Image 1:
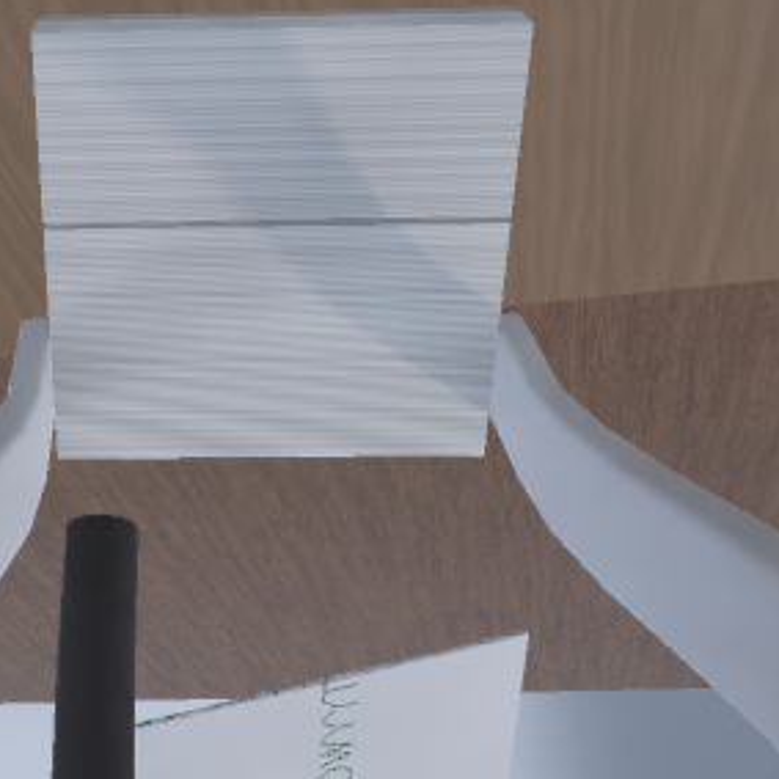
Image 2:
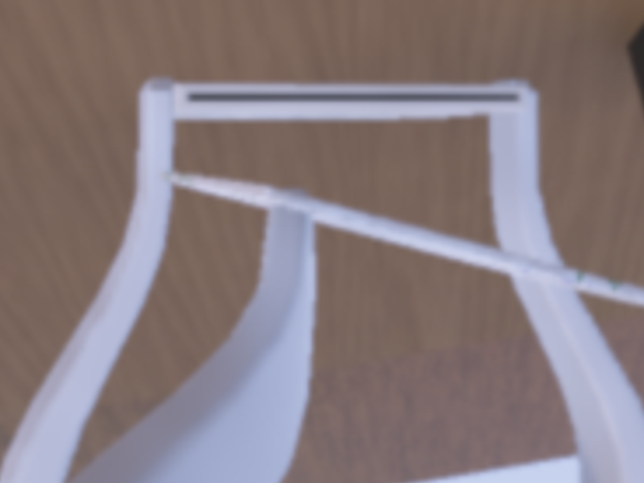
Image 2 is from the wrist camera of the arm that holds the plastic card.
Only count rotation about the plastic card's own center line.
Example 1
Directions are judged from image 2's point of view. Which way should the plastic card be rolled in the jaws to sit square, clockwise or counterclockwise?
counterclockwise
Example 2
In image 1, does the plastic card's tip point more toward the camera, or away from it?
toward
